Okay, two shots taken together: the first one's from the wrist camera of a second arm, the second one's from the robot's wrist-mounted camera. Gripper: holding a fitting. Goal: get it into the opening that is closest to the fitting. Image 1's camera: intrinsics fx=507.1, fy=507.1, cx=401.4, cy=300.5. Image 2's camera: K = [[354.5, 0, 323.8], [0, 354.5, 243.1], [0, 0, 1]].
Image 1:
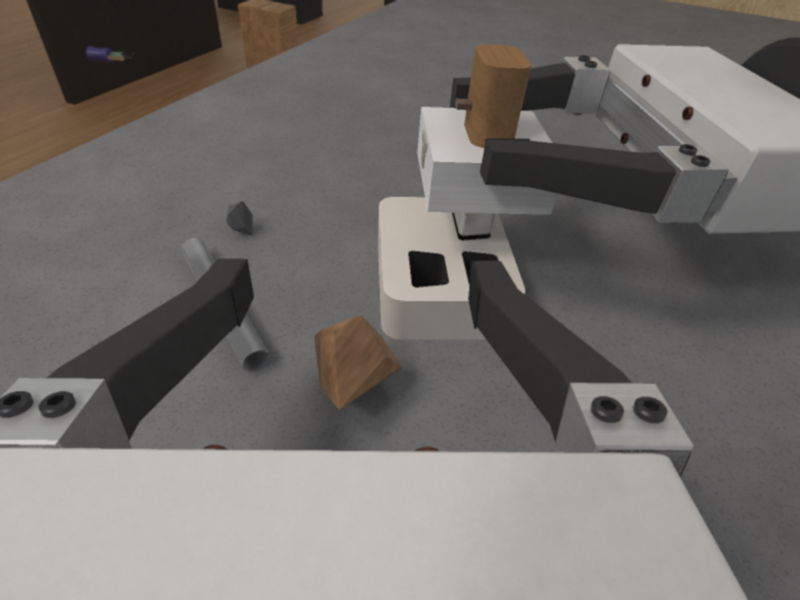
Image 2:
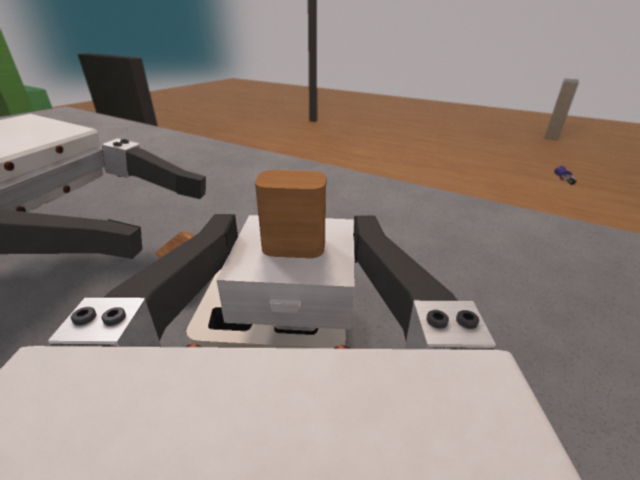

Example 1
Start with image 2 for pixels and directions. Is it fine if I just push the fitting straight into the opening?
Yes. It's lined up and straight, so slide it straight in.
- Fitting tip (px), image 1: (471, 221)
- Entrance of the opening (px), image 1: (471, 225)
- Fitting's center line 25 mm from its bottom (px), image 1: (480, 172)
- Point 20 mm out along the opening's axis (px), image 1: (478, 187)
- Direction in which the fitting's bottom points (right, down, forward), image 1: [-0.06, 0.73, 0.68]
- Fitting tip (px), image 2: (296, 318)
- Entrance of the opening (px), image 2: (297, 322)
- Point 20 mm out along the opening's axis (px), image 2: (295, 290)
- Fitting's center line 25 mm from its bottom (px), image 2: (295, 278)
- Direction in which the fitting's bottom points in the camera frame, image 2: [-0.01, 0.84, 0.54]
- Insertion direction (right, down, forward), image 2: [-0.01, 0.84, 0.53]
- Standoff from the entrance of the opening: 2 mm
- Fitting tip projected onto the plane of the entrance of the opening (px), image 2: (297, 322)
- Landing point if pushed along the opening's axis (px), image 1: (471, 225)
